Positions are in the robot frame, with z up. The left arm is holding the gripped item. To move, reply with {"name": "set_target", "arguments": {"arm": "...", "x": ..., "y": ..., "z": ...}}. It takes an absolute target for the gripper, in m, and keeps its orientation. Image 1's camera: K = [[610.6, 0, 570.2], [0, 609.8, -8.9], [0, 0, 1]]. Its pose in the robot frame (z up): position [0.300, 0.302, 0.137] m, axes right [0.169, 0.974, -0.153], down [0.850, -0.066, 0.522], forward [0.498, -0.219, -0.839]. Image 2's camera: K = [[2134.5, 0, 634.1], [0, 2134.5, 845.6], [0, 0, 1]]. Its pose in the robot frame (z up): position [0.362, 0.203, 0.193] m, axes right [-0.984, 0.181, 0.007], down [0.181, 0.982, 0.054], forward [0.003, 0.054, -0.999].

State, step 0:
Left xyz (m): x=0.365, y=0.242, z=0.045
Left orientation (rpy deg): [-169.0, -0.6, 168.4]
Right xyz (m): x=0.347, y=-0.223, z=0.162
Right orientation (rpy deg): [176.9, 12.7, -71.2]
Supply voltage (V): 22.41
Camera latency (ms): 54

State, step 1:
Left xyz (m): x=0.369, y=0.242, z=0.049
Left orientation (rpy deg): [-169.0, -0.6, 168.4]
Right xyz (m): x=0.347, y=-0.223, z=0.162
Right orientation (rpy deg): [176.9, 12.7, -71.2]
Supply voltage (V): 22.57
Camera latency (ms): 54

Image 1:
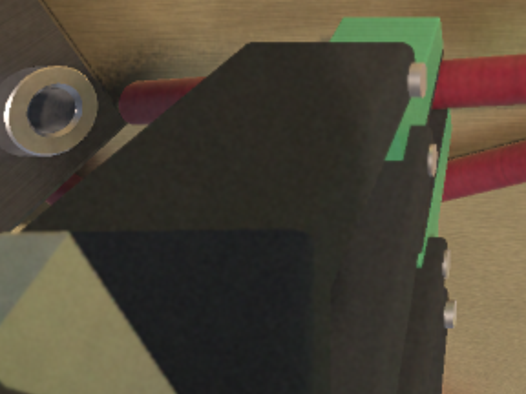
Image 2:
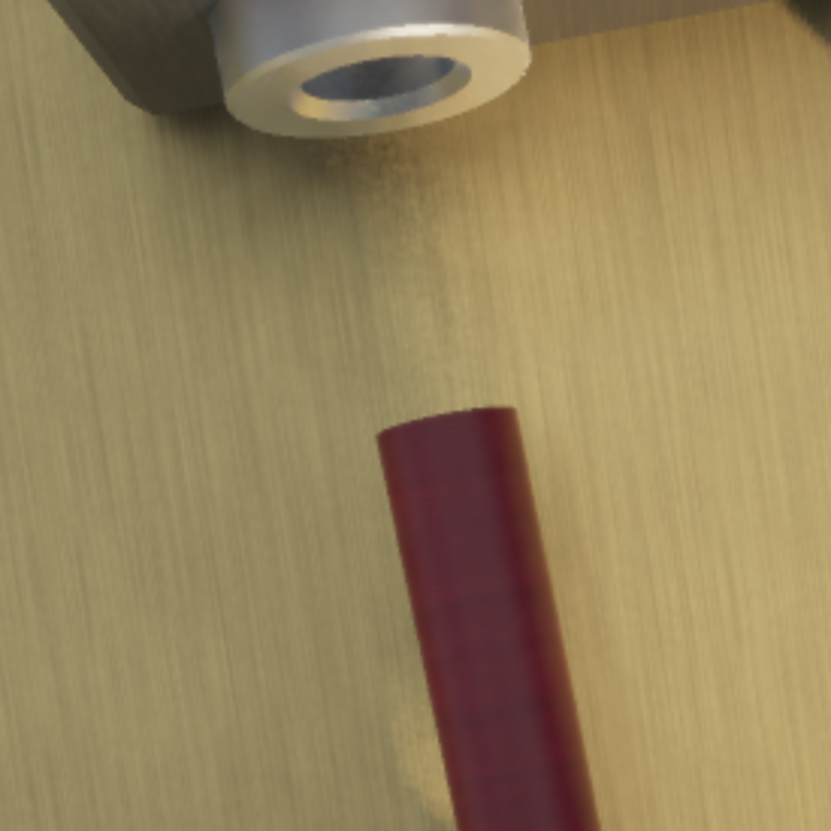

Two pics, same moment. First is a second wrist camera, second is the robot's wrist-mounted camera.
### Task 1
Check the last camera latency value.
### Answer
54 ms
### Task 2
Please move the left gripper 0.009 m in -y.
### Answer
{"name": "set_target", "arguments": {"arm": "left", "x": 0.369, "y": 0.233, "z": 0.049}}
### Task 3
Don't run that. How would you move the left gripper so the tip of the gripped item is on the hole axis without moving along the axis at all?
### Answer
{"name": "set_target", "arguments": {"arm": "left", "x": 0.369, "y": 0.242, "z": 0.050}}
